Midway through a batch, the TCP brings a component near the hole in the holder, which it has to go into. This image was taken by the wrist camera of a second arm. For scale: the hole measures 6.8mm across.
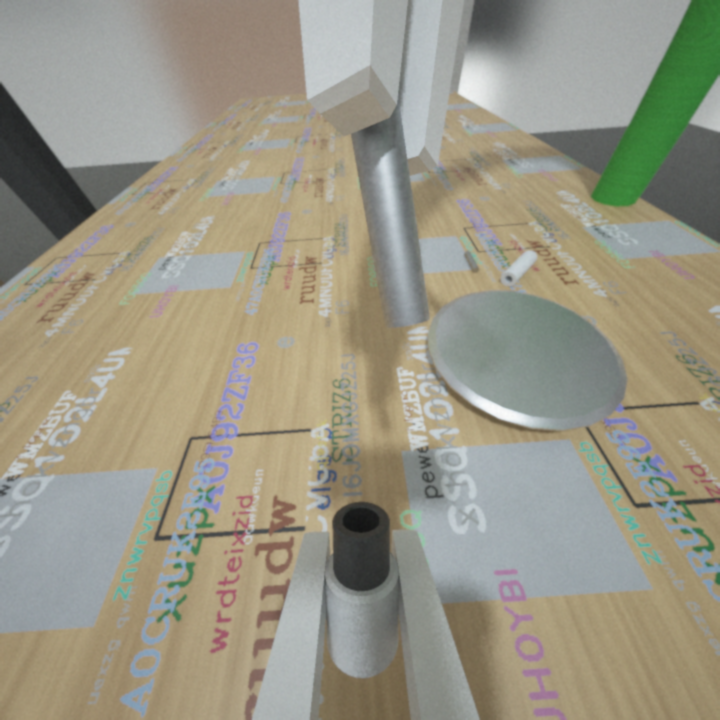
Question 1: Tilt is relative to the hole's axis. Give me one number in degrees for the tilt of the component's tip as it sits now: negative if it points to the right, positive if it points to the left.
-10°

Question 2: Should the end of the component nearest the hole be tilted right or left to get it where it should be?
left

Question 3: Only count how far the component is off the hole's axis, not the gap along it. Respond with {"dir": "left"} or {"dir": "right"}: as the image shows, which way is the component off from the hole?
{"dir": "right"}

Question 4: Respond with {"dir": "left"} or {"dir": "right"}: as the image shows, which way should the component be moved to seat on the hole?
{"dir": "left"}

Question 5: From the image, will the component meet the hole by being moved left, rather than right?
Yes

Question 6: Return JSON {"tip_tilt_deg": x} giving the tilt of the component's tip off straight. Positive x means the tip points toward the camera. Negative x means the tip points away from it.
{"tip_tilt_deg": -8}

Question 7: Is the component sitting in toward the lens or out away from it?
in

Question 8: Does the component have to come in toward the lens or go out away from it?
out

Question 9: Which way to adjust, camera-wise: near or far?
Far.
